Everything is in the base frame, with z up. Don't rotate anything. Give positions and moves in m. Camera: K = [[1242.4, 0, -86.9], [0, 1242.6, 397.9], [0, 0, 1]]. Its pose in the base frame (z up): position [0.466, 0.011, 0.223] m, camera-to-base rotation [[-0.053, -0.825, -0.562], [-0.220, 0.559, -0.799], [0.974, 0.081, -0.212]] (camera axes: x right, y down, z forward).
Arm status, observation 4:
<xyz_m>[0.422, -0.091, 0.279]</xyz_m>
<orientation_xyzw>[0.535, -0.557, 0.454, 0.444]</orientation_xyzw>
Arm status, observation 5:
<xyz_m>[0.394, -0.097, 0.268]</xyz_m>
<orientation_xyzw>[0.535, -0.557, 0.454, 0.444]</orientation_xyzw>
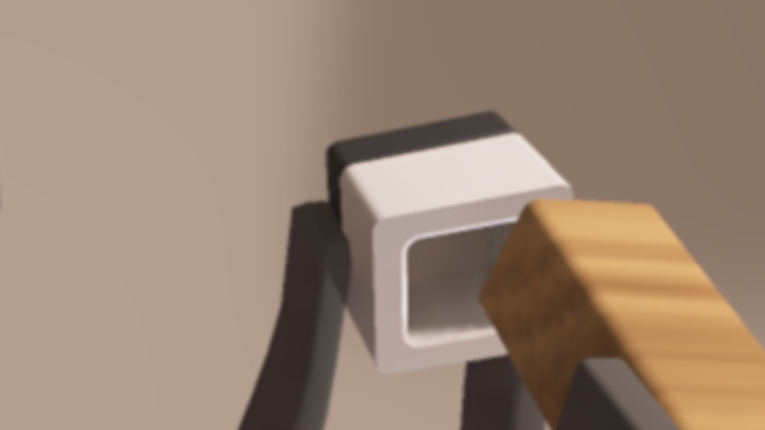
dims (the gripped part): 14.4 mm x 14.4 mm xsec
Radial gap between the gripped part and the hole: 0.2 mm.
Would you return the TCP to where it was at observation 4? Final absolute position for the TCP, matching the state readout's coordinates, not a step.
[0.422, -0.091, 0.279]
